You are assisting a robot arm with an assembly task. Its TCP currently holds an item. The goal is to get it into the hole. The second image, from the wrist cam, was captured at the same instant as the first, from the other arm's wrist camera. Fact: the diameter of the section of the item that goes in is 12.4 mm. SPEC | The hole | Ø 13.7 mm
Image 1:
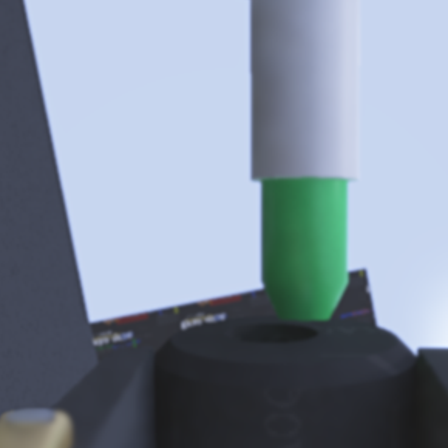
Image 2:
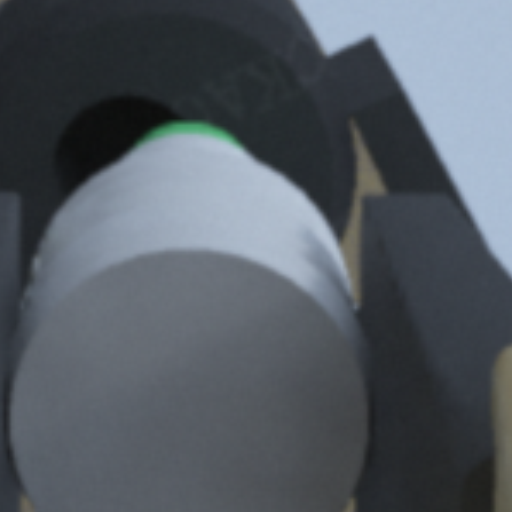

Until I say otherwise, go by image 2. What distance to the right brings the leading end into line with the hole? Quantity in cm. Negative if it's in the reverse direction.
-0.5
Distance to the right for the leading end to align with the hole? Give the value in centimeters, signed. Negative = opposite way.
-0.5
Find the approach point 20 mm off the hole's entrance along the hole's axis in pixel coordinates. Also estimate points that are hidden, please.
(134, 237)
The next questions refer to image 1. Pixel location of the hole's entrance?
(271, 332)
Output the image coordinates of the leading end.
(303, 318)
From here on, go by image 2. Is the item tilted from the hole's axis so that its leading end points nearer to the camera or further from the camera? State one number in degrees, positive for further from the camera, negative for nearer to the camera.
7.0
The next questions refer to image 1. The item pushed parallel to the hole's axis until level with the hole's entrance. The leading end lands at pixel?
(303, 337)
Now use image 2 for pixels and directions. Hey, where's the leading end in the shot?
(187, 180)
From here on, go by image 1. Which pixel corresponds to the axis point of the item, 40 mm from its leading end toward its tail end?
(304, 31)
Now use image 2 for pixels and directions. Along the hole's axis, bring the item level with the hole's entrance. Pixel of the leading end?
(186, 172)
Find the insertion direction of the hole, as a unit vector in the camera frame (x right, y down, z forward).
[-0.03, -0.29, 0.96]
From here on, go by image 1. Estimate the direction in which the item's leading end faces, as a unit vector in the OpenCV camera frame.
[0.00, 1.00, 0.07]
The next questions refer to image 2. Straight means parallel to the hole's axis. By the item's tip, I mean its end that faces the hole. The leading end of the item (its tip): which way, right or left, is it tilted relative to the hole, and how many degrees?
Right, 2.2°
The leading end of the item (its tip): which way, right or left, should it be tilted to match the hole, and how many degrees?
Left, 2.2°
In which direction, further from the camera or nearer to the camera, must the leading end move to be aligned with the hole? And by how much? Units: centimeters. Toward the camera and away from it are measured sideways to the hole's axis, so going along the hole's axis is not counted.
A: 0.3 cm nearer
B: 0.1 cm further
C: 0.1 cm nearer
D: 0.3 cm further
C
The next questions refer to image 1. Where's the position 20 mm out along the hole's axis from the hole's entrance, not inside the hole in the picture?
(271, 194)
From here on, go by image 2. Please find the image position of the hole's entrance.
(127, 166)
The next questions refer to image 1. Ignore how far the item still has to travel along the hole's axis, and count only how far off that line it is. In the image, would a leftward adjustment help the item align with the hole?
Yes
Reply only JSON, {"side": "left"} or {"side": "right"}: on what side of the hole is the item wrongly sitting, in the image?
{"side": "right"}
